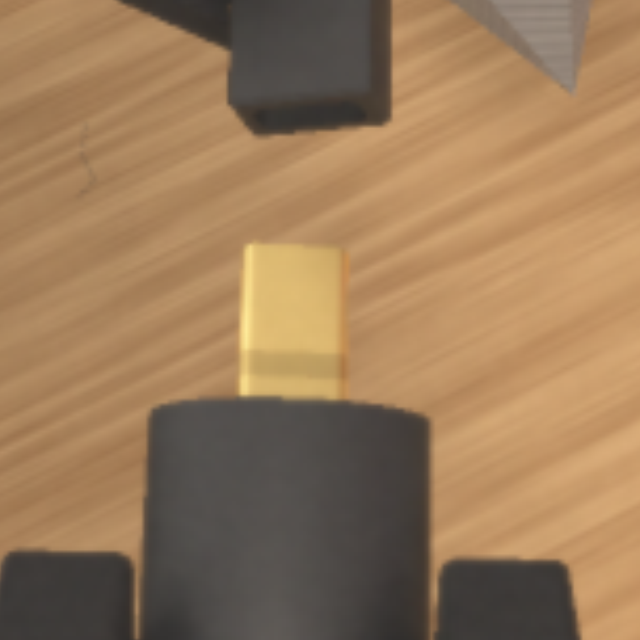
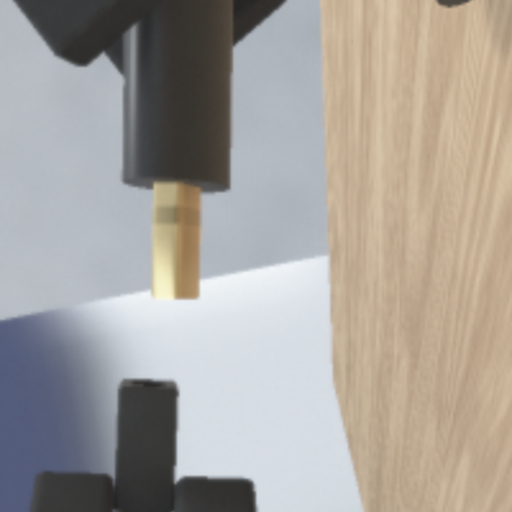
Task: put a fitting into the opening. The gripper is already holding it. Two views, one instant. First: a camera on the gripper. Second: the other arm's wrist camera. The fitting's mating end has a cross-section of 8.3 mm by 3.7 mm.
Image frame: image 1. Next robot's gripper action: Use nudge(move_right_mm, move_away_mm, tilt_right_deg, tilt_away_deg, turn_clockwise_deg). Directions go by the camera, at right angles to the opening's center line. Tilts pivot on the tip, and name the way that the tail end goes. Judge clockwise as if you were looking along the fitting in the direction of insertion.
nudge(1.0, -3.3, 0, 1, -20)
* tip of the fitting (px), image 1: (295, 252)
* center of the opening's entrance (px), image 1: (310, 115)
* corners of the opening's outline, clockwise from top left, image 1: (249, 111), (357, 100), (369, 120), (264, 130)
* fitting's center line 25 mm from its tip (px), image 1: (287, 570)
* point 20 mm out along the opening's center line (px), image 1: (306, 360)
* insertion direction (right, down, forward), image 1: [0.00, -0.94, 0.35]
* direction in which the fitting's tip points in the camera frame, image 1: [0.01, -0.93, 0.37]
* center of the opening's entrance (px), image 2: (148, 383)
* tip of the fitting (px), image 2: (175, 298)
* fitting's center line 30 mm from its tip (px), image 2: (180, 45)
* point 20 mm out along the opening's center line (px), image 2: (154, 217)
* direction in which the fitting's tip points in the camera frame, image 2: [-0.02, 1.00, 0.02]
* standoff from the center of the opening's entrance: 10 mm
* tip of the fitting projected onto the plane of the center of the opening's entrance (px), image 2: (172, 385)
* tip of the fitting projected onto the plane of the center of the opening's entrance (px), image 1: (297, 132)
